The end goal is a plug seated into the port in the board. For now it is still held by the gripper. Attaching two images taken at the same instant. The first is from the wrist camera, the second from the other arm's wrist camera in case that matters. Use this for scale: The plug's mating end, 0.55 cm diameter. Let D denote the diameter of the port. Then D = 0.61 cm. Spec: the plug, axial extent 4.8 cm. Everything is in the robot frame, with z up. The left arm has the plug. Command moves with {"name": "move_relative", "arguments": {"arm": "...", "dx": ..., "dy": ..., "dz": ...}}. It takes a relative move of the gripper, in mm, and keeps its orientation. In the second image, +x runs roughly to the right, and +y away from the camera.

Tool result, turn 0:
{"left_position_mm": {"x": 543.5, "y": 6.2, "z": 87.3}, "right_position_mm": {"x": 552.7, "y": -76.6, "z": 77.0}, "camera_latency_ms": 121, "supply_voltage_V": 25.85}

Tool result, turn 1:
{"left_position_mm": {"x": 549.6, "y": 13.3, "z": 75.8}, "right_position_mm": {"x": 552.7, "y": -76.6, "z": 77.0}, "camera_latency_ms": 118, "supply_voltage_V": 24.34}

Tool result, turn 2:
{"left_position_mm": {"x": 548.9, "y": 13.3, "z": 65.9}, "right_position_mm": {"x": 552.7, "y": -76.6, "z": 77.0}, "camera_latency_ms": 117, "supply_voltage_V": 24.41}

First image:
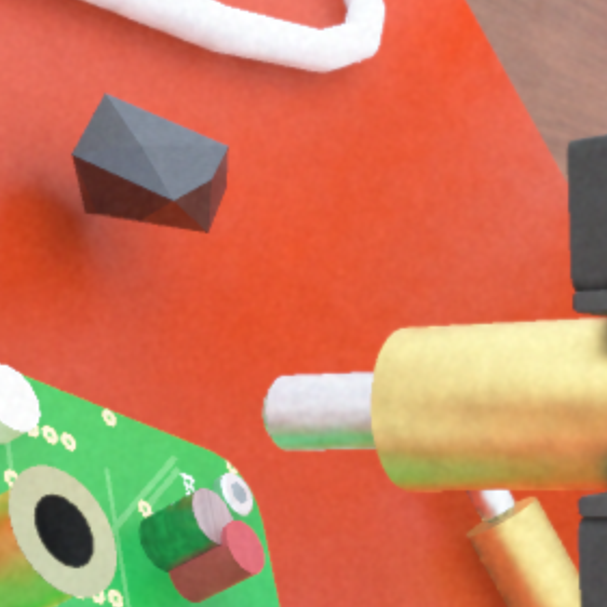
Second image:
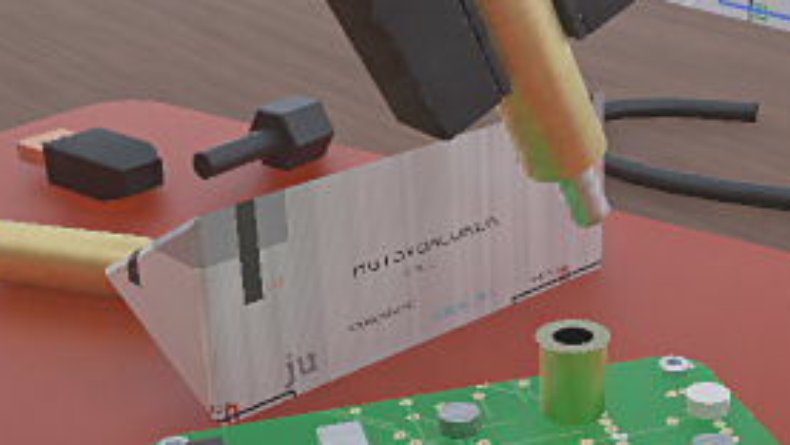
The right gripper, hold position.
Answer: {"name": "move_relative", "arguments": {"arm": "right", "dx": 0.0, "dy": 0.0, "dz": 0.0}}
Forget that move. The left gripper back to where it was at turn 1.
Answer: {"name": "move_relative", "arguments": {"arm": "left", "dx": 0.7, "dy": 0.0, "dz": 9.9}}
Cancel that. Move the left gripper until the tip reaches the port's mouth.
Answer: {"name": "move_relative", "arguments": {"arm": "left", "dx": -2.5, "dy": 2.1, "dz": -18.9}}
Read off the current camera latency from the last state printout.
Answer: 117 ms
